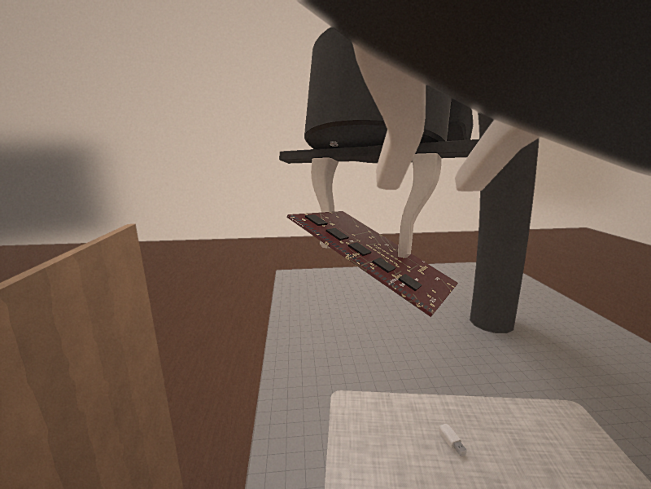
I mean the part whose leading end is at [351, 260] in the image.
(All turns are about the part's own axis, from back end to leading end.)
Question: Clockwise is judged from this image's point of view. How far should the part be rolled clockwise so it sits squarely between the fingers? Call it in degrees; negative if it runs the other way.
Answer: -26
